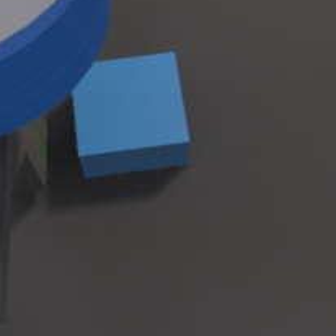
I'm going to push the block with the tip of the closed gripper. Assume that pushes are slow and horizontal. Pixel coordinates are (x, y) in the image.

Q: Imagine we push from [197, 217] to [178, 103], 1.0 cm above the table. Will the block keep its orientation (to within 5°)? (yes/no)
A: no
